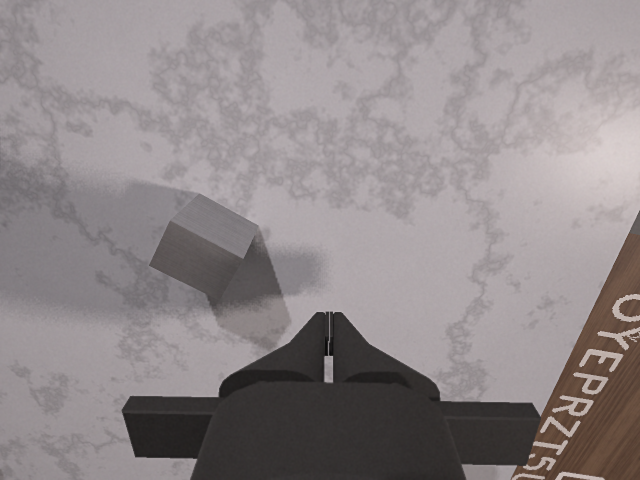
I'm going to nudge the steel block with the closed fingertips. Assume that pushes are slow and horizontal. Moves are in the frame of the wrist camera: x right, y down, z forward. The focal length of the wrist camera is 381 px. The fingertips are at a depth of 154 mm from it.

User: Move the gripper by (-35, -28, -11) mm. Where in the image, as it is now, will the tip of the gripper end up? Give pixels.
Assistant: (235, 251)

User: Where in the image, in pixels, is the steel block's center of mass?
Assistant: (208, 243)

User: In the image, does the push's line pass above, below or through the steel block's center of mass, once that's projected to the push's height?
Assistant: Above it

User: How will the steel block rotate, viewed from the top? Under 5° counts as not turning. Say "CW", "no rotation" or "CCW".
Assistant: CCW

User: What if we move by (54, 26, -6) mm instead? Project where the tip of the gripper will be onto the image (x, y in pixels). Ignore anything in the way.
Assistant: (467, 390)

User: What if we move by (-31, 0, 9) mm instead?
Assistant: (255, 316)
